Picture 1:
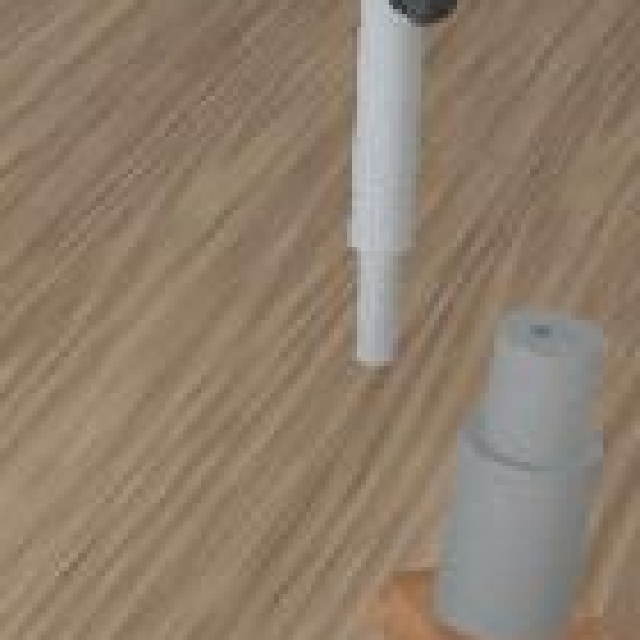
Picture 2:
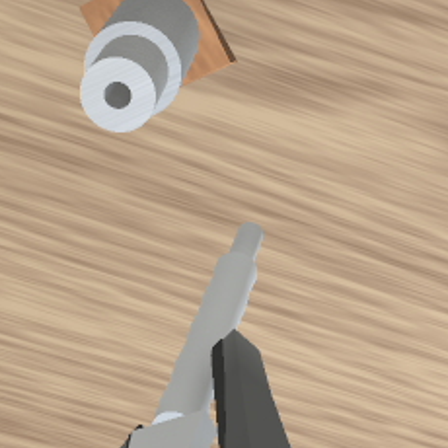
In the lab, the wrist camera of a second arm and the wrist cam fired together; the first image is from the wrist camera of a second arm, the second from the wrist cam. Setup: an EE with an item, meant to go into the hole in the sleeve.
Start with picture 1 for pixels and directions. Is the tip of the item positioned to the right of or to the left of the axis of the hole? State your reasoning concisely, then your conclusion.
Tip at [375, 357], hole at [551, 332]
Gap along the axis ≈ 4.5 mm
Pushed straight in, it lands at [369, 400]
Its miss has a component of 169.0 px left
Scale that way ≈ 10.12 px/mm
Offset = 169.0 / 10.12 = 16.7 mm
=> Left

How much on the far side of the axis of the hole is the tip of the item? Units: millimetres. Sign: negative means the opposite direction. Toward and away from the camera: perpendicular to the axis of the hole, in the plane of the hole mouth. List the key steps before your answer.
Picture 1: tip at [375, 357], hole at [551, 332]
Picture 2: tip at [250, 233], hole at [117, 95]
Let g be the gap along the axis, d the offset away from picture 1's camera, and s the offset to the right in picture 1
s ≈ -16.7 mm
In picture 1 it looks -5.2 mm out along the axis: 0.91 g + 0.42 d + 0.02 s = -5.2
In picture 2 it looks 26.9 mm across the axis (right is positive): -0.9 d - 0.44 s = 26.9
Solving: g = 4.7 mm, d = -21.7 mm
=> -21.7

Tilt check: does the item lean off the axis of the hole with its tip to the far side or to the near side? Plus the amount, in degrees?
Near side, 4°

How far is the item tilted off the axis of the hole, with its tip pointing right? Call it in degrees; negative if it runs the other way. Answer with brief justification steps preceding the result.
Tip at [375, 357]
30 mm back along its center line: [391, 45]
If it were straight, that would be at [418, 56]
The difference has a component of 29.6 px left
At about 11.26 px/mm, that's 29.6 / 11.26 = 2.6 mm
Its tail end leans asin(2.6 / 30) = 5° that way, so its tip points right
=> 5

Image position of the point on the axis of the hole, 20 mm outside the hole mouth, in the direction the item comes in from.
[583, 152]

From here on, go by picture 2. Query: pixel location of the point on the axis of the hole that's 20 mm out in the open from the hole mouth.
[89, 141]

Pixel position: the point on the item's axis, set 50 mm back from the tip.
[173, 434]

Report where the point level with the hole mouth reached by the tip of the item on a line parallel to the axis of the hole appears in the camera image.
[253, 221]

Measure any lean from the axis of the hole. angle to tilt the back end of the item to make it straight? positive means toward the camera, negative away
+6°

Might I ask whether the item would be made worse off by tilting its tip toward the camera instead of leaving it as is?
Yes

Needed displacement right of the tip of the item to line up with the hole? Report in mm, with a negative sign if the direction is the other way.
-25.3
